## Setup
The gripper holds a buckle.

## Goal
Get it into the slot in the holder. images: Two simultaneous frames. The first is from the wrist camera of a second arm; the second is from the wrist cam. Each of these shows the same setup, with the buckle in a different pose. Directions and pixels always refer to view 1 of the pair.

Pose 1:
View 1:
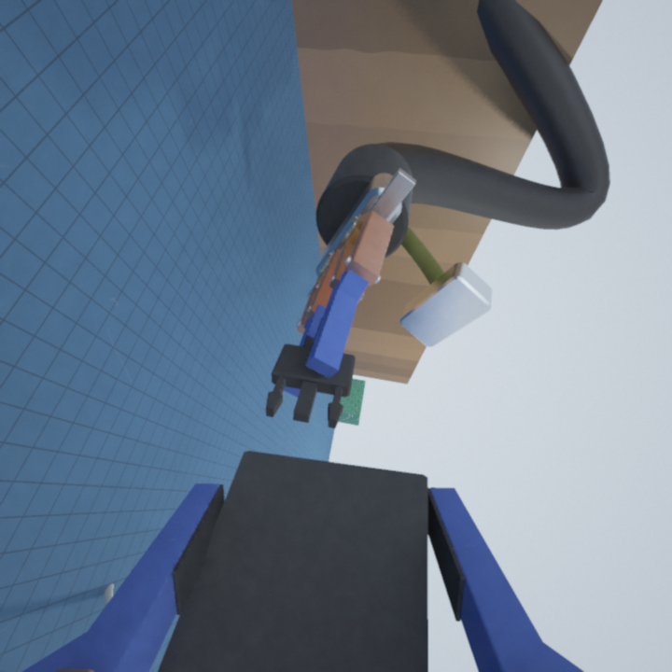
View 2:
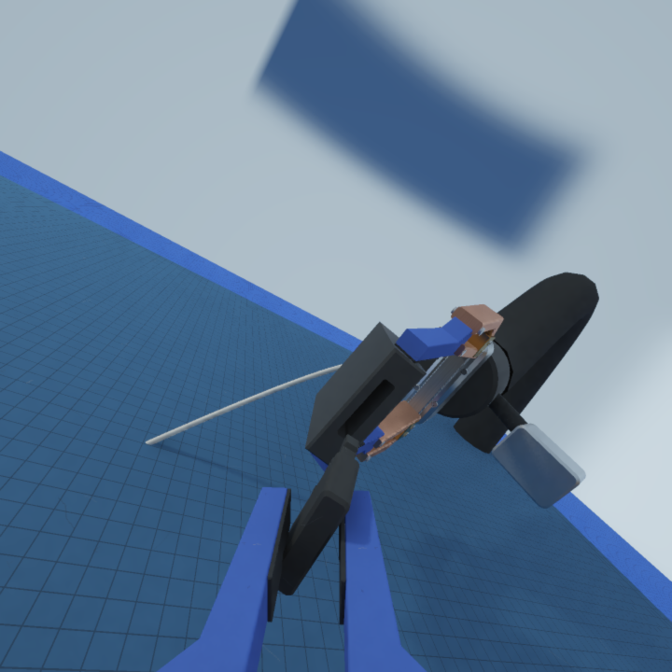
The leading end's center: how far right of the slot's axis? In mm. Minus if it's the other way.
-18.1

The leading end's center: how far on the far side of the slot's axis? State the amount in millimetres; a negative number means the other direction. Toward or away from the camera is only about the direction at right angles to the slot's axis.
5.4

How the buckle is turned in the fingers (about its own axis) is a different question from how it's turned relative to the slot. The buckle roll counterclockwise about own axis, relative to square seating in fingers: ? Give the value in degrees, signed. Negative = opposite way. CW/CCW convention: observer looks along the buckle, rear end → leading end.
-26.8

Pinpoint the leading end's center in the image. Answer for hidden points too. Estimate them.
(300, 418)

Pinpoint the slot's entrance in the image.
(338, 472)

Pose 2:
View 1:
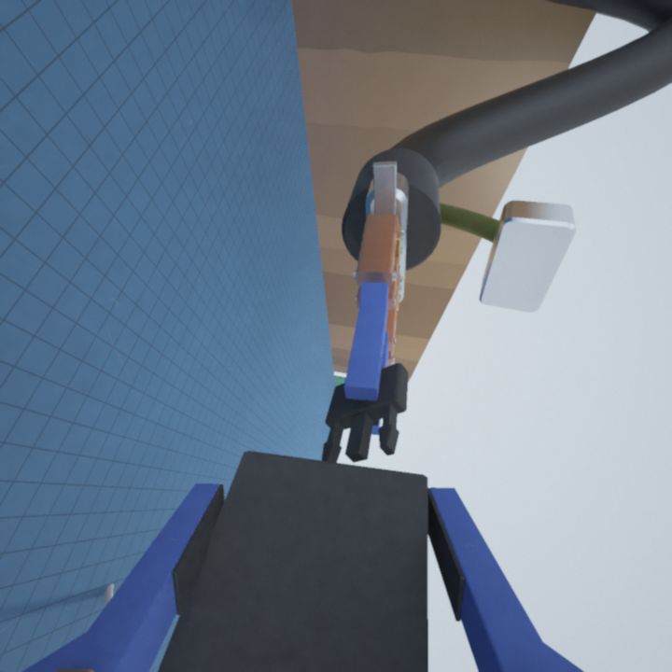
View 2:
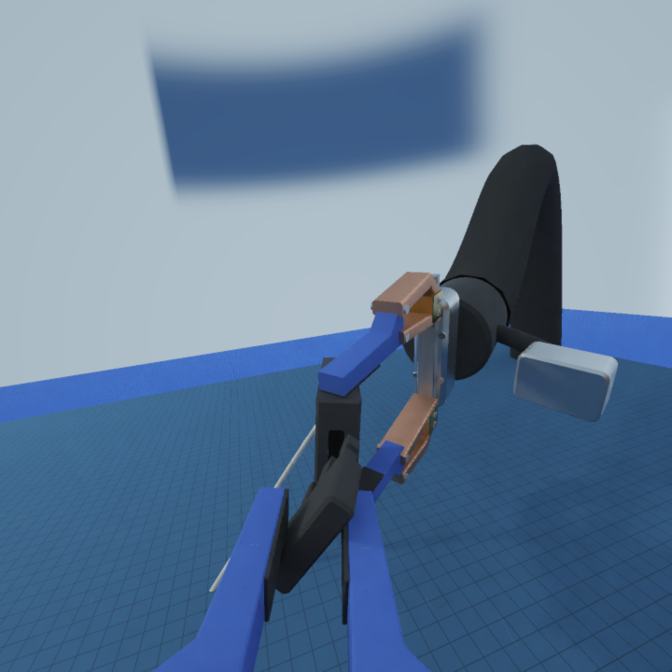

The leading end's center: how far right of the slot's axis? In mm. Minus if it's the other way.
5.2

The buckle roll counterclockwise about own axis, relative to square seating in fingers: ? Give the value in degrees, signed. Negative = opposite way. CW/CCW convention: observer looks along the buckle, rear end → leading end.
-31.4

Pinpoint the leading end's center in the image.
(356, 457)

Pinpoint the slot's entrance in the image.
(338, 472)

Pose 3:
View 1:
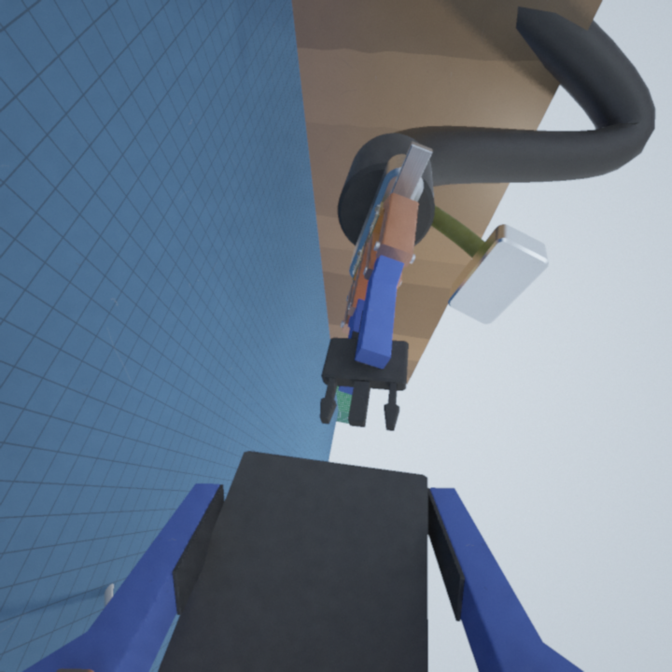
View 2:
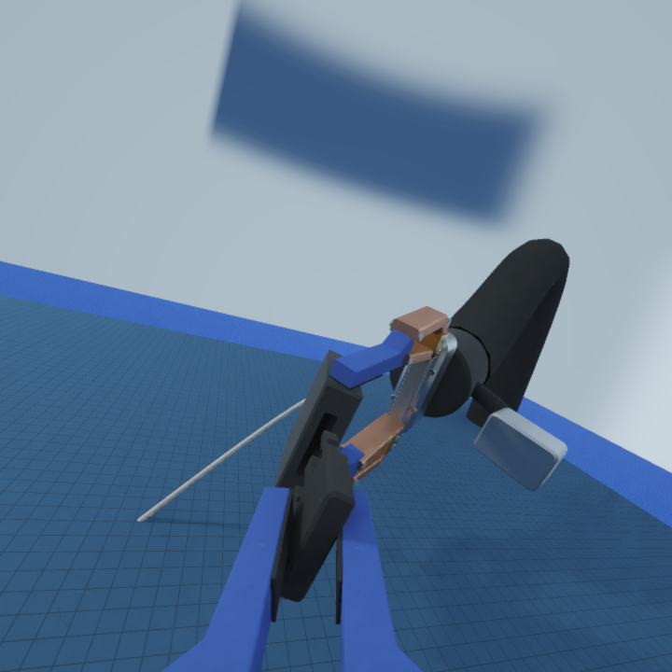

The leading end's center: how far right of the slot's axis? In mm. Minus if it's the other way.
3.6

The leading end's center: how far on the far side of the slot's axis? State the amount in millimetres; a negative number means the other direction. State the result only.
0.3

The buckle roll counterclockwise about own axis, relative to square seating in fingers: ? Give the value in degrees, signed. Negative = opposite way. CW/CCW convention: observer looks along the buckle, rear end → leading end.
-23.8

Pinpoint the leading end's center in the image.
(356, 424)

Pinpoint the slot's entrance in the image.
(338, 472)
